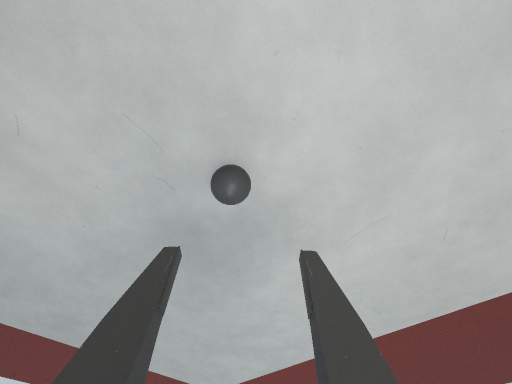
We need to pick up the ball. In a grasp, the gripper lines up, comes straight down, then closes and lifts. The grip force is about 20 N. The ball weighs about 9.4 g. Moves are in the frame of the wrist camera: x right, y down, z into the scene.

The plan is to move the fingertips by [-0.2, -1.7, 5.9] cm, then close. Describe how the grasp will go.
The fingers miss it, and close on air.

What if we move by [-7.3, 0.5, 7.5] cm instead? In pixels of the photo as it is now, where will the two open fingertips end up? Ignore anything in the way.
[118, 236] and [194, 238]

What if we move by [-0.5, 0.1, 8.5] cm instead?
[204, 229] and [276, 231]

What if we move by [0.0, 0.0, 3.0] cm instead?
[194, 239] and [291, 242]

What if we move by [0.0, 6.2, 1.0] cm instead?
[186, 356] and [296, 358]
